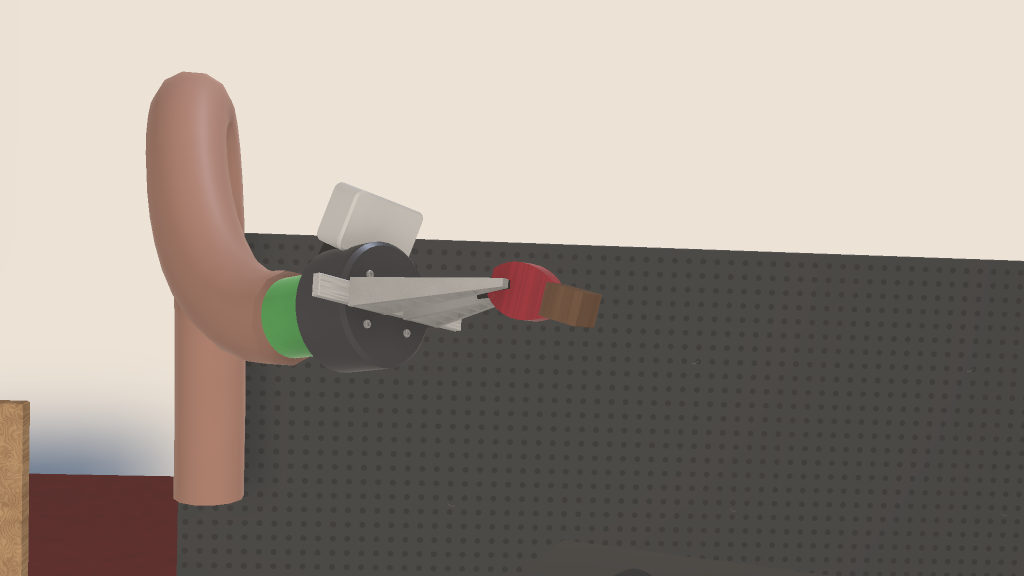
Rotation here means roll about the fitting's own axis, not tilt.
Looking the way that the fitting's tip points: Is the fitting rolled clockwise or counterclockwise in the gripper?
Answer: clockwise
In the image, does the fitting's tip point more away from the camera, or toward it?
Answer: toward
